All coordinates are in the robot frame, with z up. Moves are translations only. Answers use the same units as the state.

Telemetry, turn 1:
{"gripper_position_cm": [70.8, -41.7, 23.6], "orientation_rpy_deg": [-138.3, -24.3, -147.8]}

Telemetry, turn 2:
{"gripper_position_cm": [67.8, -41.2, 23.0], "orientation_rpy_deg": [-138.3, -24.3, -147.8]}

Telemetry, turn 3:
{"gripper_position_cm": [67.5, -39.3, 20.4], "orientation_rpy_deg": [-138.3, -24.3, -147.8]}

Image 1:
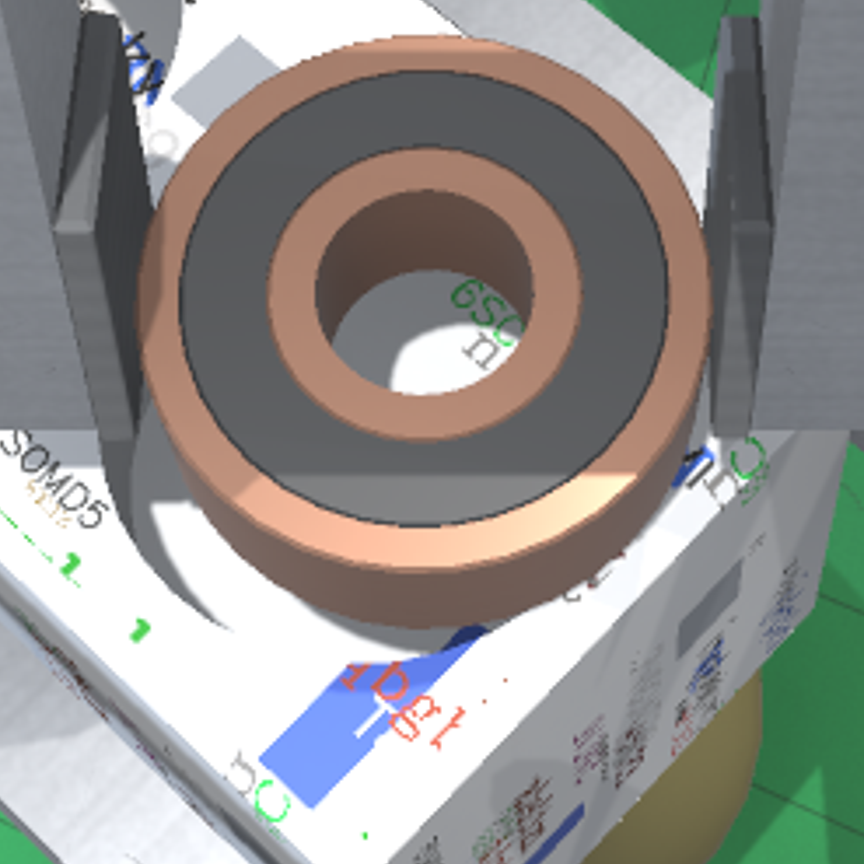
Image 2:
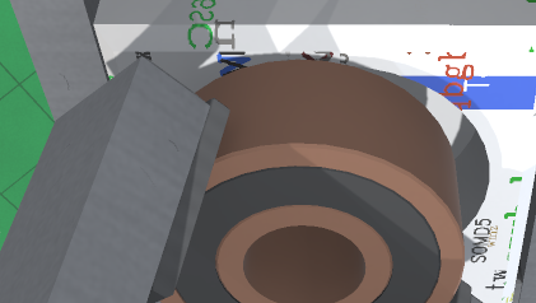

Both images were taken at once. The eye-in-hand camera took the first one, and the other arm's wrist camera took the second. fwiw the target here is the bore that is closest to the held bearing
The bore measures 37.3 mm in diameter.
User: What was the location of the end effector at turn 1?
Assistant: [70.8, -41.7, 23.6]

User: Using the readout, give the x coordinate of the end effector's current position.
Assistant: 67.5 cm

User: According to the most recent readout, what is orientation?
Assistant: [-138.3, -24.3, -147.8]

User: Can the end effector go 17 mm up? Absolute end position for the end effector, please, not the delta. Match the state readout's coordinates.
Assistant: [67.5, -39.3, 22.1]
